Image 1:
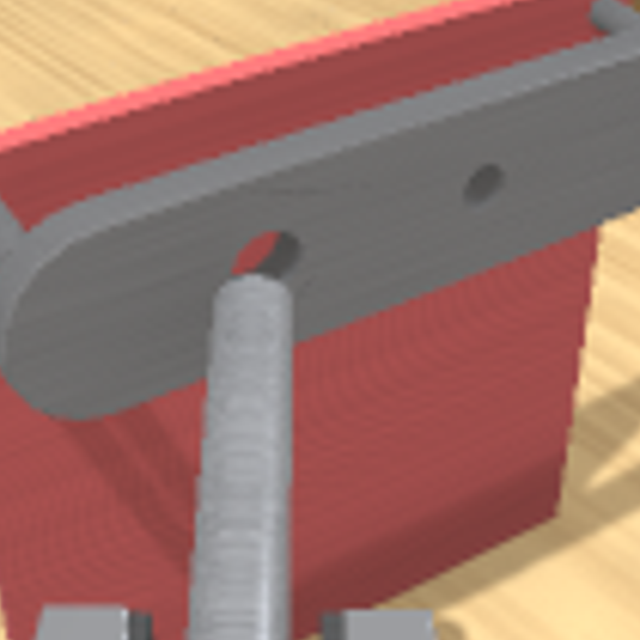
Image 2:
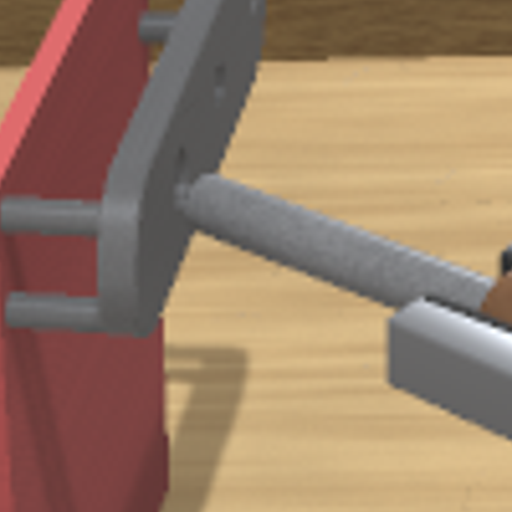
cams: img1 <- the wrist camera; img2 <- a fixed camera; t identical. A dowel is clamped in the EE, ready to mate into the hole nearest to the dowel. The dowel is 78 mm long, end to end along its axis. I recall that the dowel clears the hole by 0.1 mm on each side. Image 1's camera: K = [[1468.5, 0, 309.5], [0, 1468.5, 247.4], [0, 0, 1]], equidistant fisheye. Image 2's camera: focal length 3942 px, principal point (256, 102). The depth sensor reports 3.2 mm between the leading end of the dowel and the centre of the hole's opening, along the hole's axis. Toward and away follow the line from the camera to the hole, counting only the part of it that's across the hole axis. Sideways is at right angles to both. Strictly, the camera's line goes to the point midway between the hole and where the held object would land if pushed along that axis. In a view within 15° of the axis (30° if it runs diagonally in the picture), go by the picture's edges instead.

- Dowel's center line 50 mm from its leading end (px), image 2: (465, 302)

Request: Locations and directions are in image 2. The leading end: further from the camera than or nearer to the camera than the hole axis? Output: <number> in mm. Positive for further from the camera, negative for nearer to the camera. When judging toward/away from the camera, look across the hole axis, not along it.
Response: -2.4

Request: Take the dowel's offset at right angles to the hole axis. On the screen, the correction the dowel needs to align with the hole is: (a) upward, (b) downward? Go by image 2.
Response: (a) upward

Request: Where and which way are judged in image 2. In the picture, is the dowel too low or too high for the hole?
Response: It's too low in the picture.
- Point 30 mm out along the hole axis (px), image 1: (416, 414)
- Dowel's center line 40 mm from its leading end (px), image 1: (241, 562)
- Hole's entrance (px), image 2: (181, 177)

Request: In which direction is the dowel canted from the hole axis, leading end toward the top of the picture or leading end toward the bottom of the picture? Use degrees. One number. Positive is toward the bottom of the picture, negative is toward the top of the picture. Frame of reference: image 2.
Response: -14

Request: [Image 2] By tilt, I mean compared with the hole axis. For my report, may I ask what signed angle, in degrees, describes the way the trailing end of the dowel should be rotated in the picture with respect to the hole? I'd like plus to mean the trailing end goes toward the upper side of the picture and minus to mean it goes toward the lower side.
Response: +14°
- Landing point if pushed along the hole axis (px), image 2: (176, 198)

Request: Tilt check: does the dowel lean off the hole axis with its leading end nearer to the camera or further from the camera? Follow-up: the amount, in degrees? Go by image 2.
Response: Further, 29°
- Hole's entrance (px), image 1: (267, 265)
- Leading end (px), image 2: (198, 199)
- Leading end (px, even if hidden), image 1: (253, 300)
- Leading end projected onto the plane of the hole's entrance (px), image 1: (240, 285)
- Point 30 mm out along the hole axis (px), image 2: (383, 189)
